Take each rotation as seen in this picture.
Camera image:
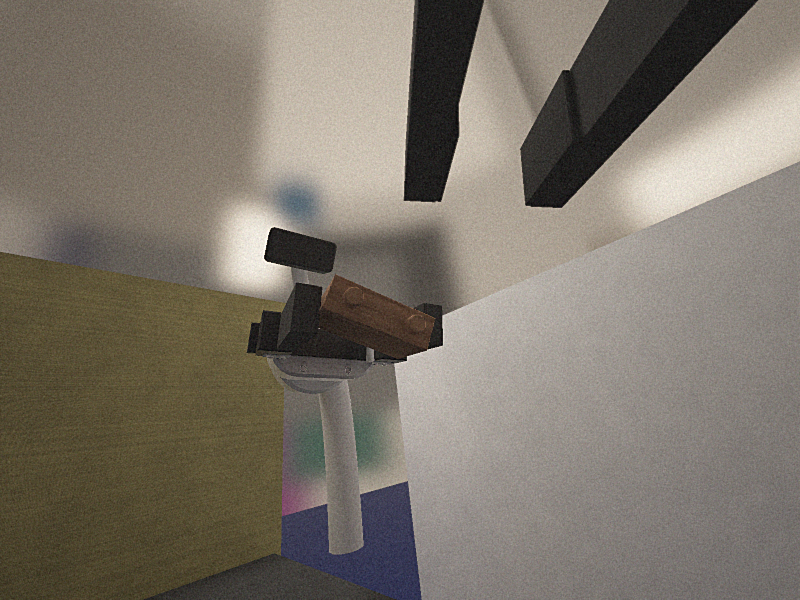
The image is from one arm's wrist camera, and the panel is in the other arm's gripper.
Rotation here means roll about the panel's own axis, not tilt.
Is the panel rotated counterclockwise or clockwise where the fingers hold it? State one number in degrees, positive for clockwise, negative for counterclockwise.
16.3

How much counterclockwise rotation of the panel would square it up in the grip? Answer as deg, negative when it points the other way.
16.3

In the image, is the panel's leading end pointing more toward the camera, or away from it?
Toward
